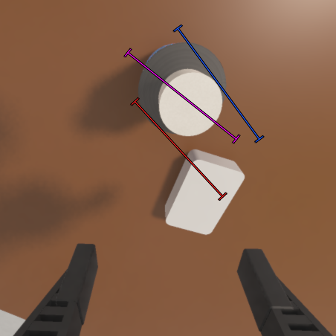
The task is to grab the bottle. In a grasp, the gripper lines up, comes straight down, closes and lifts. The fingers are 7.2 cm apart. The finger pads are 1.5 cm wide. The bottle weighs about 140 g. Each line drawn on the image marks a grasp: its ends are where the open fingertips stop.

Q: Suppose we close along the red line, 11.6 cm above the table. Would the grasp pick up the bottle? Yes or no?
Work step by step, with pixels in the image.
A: Open fingertips: (134, 101) and (222, 196)
Way in: clear.
The fingers overlap it by 0.4 cm from their tips.
They only catch its edge, so the first finger pushes it aside.
Answer: No
